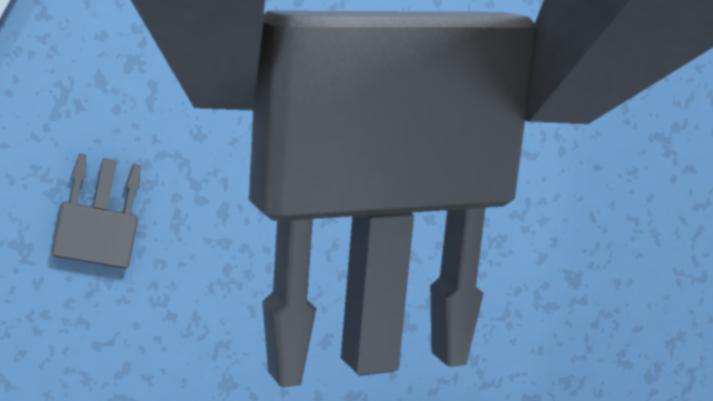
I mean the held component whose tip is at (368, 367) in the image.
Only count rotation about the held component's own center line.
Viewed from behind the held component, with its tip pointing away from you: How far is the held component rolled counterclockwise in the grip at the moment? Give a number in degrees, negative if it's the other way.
19
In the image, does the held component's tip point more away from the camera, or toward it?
away
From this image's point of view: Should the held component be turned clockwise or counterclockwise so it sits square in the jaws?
clockwise
